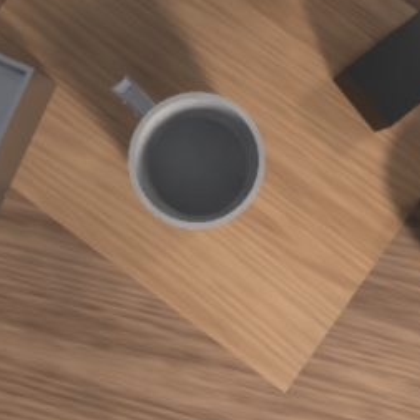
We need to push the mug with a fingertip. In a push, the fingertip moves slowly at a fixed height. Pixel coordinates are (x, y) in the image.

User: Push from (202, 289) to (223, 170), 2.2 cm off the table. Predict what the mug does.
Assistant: It slides, and turns counterclockwise by about 25° (seen from above).
